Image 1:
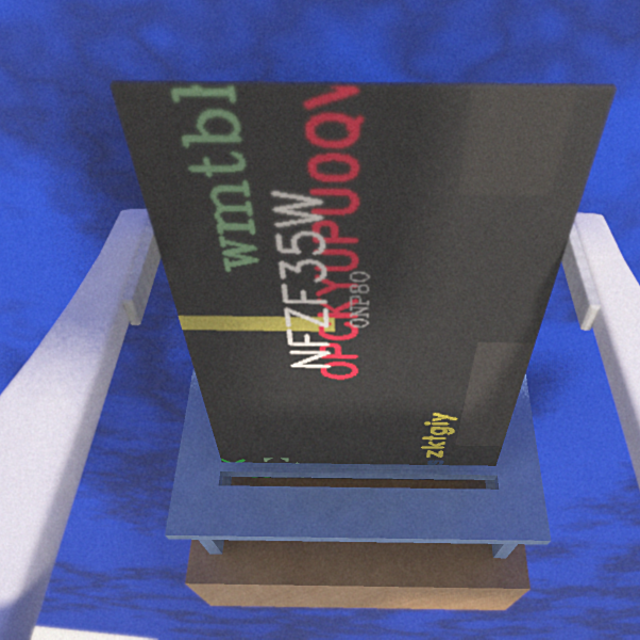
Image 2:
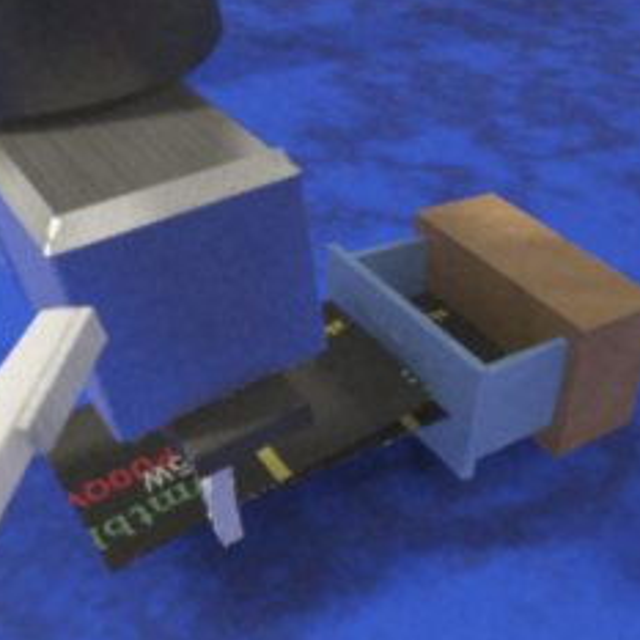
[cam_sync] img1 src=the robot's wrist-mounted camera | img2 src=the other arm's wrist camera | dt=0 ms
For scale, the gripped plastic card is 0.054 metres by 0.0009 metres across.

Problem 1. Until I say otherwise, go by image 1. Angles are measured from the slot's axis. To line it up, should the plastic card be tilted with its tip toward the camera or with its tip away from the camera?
Tilt it 9° with its tip away from the camera.
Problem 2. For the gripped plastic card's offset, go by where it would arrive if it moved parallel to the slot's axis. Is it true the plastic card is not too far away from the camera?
No
